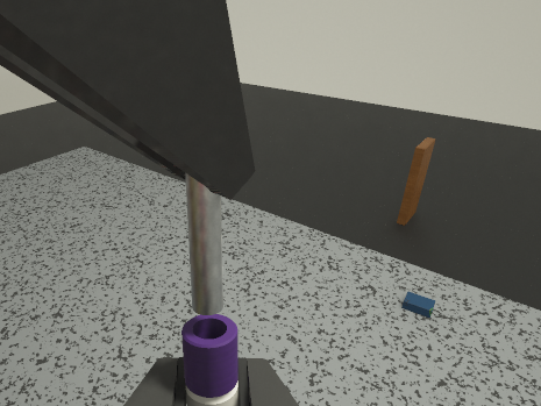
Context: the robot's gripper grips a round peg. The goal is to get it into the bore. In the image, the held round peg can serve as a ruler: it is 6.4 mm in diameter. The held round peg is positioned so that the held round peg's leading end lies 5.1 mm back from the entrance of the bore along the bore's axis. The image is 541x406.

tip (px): (207, 306)
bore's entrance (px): (209, 328)
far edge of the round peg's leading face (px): (207, 298)
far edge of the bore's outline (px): (209, 318)
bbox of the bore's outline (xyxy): [192, 318, 226, 339]
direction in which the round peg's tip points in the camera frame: [0.02, 0.93, 0.37]
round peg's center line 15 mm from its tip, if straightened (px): (205, 239)
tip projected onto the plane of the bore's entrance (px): (208, 327)
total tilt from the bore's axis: 0°
